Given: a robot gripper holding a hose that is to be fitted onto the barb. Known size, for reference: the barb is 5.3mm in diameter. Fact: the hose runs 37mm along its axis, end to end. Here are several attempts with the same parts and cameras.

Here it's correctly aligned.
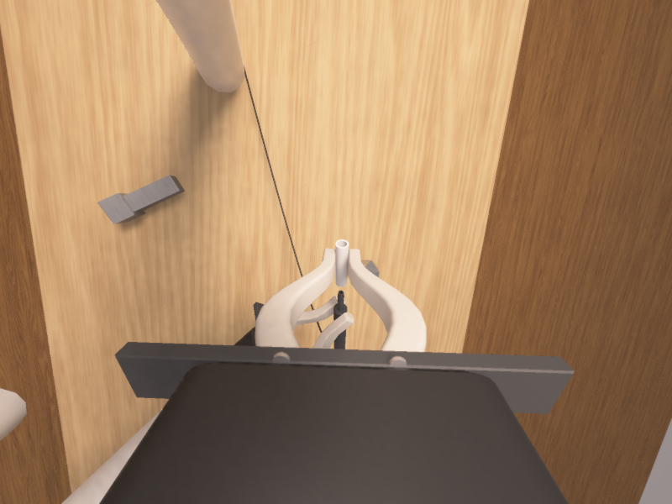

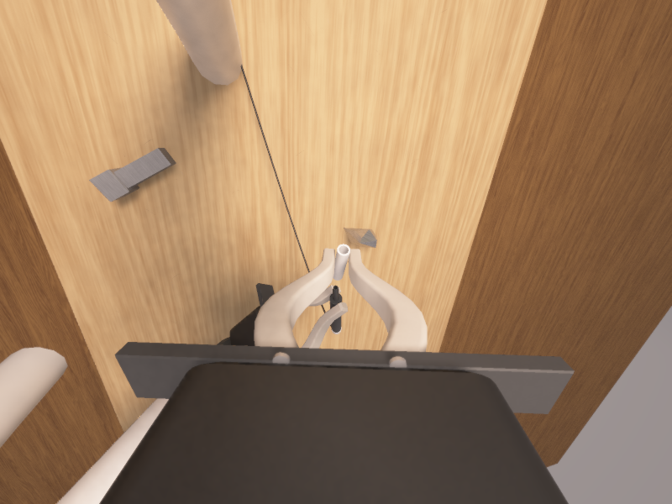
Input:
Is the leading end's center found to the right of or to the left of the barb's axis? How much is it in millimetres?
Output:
Right, 1 mm
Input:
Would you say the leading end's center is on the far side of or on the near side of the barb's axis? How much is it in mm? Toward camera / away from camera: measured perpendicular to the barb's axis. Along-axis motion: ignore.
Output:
0 mm
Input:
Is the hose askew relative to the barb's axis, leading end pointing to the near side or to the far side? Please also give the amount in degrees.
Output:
Far side, 4°

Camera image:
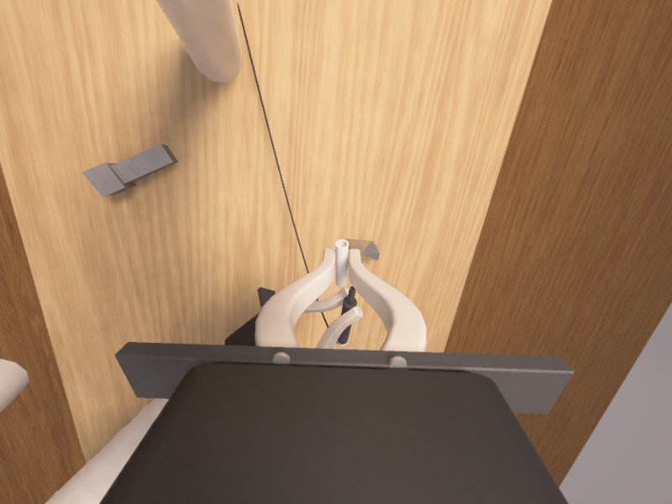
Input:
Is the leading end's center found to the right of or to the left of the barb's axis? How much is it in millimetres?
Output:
Left, 9 mm
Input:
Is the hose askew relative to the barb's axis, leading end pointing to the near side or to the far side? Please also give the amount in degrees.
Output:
Near side, 7°

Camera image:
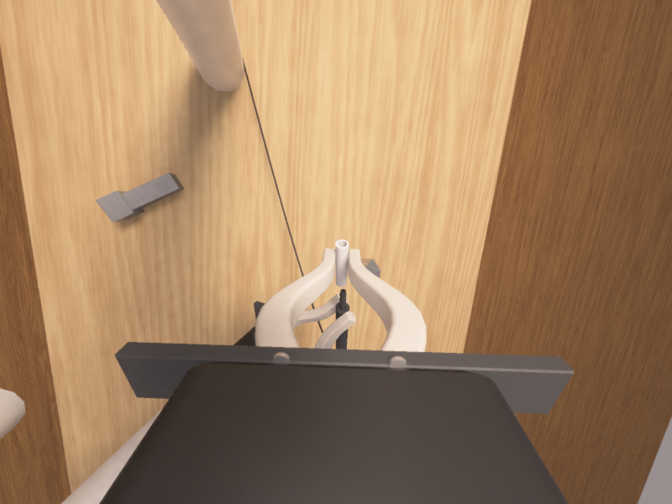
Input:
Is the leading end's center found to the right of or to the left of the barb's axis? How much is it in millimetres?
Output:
Left, 2 mm
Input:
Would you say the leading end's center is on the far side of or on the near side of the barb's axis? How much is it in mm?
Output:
Far side, 1 mm
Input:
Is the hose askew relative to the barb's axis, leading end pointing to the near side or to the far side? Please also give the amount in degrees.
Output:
0°

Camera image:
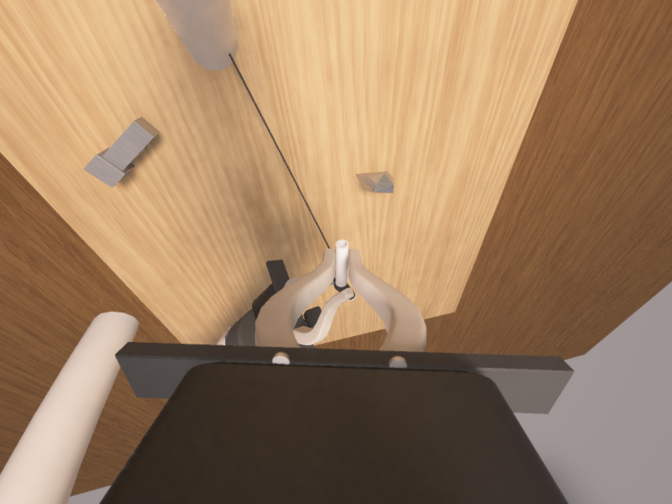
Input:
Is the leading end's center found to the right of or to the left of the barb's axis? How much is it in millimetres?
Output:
Right, 5 mm
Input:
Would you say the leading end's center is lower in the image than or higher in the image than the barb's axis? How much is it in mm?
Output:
Lower, 4 mm
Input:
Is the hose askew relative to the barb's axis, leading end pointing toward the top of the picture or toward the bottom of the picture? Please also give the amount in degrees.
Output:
Down, 30°

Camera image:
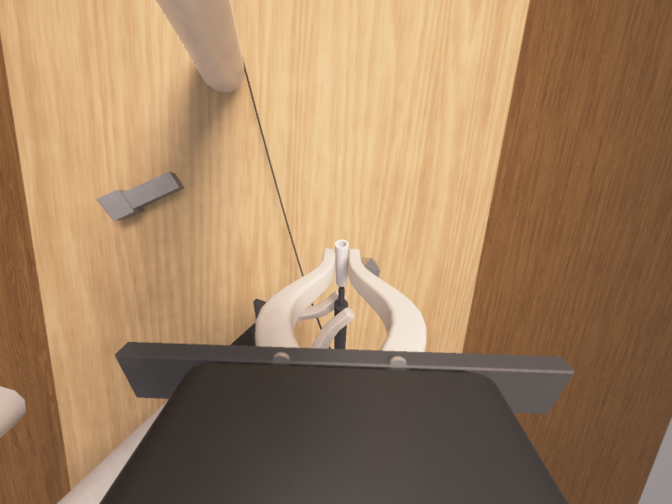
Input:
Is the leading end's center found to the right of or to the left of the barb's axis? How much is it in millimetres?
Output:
0 mm
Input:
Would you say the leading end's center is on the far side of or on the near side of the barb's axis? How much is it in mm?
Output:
Near side, 1 mm
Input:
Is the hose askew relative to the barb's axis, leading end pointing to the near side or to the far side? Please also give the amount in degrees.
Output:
0°

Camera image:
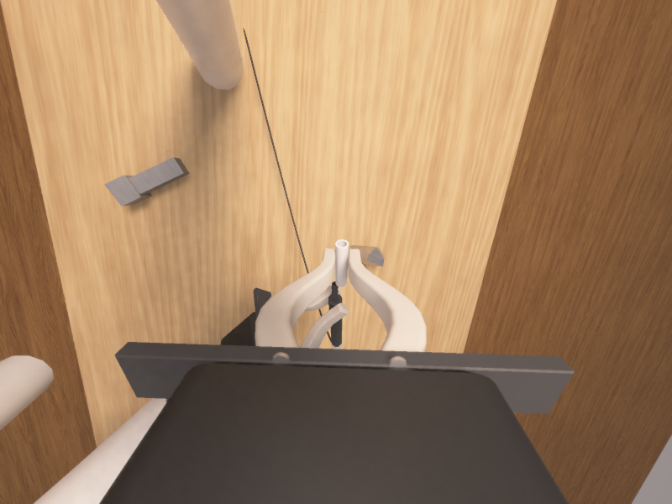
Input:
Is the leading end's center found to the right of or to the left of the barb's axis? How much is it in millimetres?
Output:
Right, 5 mm
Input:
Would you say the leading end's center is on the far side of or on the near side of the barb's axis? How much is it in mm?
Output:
Near side, 3 mm
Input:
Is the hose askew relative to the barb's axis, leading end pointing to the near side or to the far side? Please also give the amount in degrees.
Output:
Near side, 4°

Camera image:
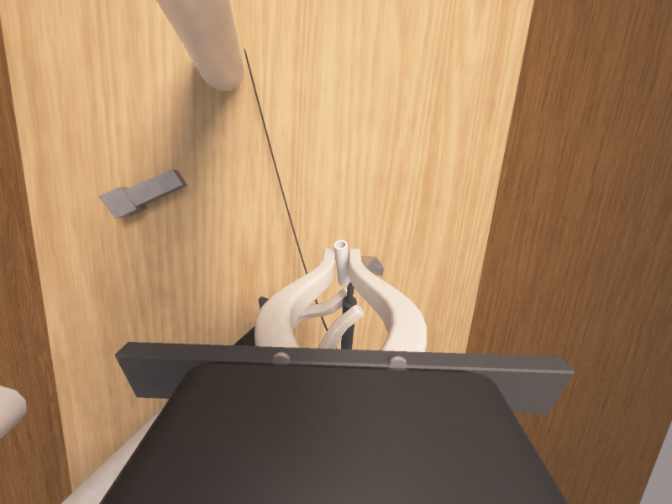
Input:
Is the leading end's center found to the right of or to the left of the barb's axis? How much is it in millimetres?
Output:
Left, 5 mm
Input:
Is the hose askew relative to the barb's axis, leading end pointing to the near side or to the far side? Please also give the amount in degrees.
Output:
Far side, 3°
